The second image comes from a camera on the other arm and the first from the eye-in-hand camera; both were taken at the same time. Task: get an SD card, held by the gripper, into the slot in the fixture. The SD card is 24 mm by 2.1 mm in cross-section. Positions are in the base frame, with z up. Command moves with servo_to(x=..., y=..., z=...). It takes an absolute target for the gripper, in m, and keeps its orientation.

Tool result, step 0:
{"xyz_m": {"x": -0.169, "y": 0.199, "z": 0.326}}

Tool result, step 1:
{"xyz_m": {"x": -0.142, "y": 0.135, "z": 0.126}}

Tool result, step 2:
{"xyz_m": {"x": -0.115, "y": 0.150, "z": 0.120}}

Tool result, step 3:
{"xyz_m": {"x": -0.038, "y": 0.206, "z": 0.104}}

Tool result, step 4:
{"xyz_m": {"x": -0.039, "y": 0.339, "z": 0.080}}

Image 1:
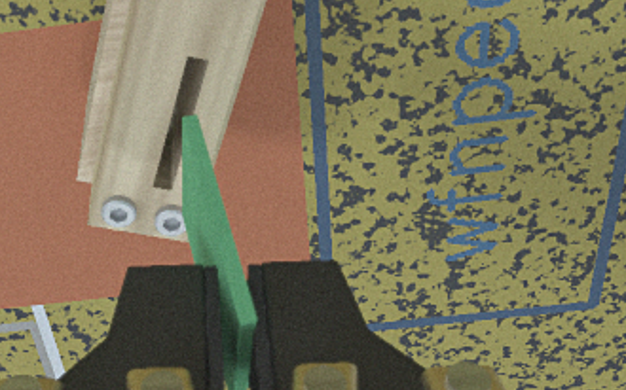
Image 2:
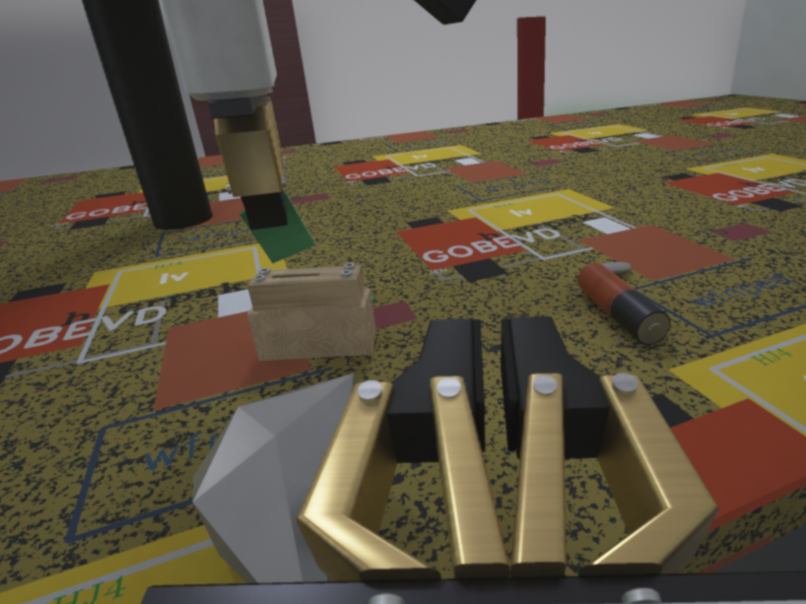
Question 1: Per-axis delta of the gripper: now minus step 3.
{"x": -0.001, "y": 0.133, "z": -0.024}
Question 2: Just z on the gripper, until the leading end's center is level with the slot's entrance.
servo_to(x=-0.039, y=0.339, z=0.067)
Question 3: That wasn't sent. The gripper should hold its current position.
servo_to(x=-0.039, y=0.339, z=0.080)
